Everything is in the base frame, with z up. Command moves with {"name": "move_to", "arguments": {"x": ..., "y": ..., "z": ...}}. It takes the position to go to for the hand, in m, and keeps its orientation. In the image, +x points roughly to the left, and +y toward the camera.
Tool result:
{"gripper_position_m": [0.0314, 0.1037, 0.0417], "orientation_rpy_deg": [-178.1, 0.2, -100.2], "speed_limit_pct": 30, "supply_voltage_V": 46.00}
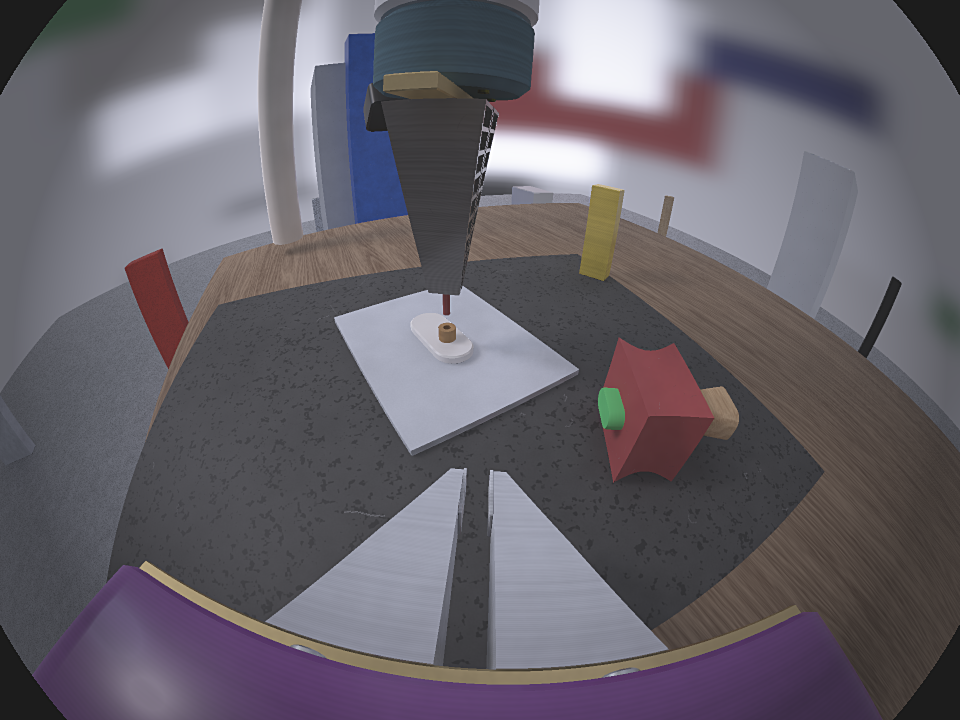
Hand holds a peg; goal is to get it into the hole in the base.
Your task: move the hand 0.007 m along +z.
{"name": "move_to", "arguments": {"x": 0.0314, "y": 0.1037, "z": 0.0487}}
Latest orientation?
[-178.1, 0.2, -100.2]
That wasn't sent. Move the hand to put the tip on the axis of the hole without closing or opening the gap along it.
{"name": "move_to", "arguments": {"x": 0.0315, "y": 0.1035, "z": 0.0417}}
